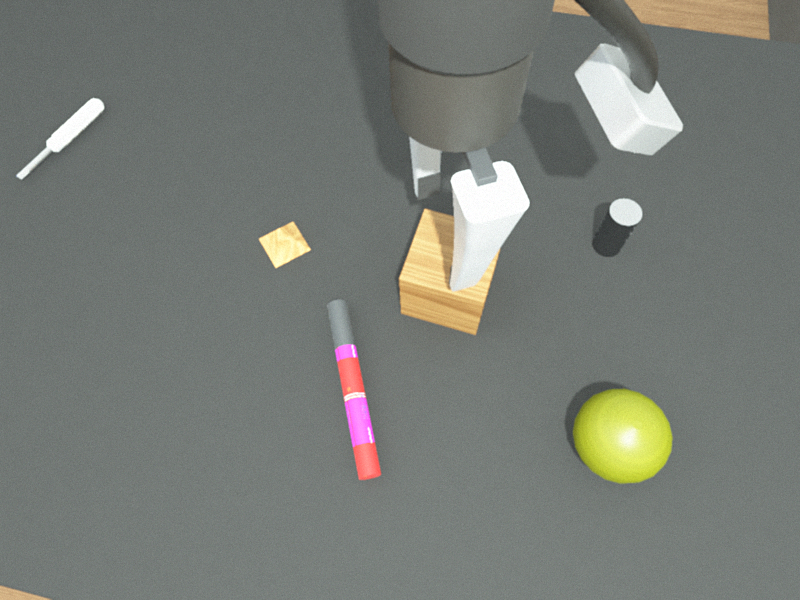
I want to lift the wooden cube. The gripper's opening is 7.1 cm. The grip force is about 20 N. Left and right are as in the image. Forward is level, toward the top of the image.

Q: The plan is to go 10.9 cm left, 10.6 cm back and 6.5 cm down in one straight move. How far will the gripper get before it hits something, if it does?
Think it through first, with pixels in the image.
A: Path of the gripper's tip: [443, 237] to [296, 409]
Height above the table: 8.6 cm to 2.1 cm
Nothing is in the way.
Answer: All the way
